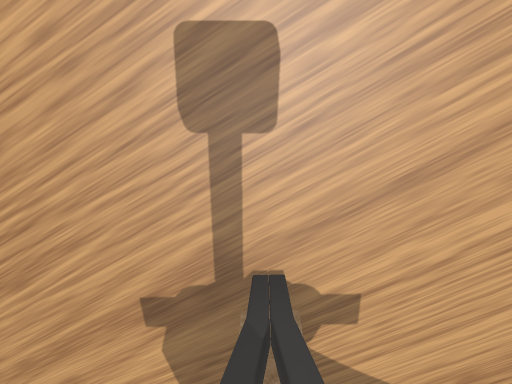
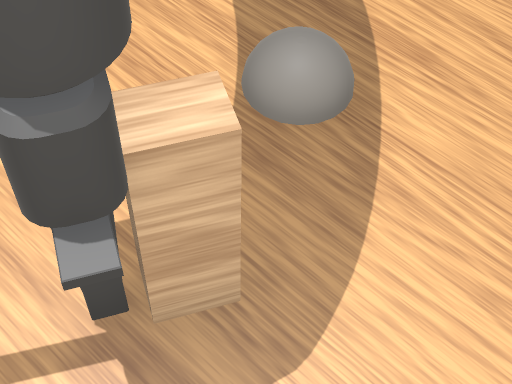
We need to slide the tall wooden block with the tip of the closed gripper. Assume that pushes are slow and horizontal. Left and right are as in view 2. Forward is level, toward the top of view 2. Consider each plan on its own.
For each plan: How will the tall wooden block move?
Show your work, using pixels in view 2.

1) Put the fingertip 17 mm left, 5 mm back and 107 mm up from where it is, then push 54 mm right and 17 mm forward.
Center of mass: [182, 211]
Path: [21, 171] to [168, 140]
The push is 112 mm up, and the edge of the base is 22 mm past the center of mass.
Tipping takes table friction over about 0.2, and most tables have more.
Answer: It starts to tip over.

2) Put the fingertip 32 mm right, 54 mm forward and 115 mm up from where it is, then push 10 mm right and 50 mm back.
Center of mass: [182, 211]
Path: [161, 52] to [176, 140]
The push is 120 mm up, and the edge of the base is 17 mm past the center of mass.
Tipping takes table friction over about 0.1, and most tables have more.
Answer: It starts to tip over.
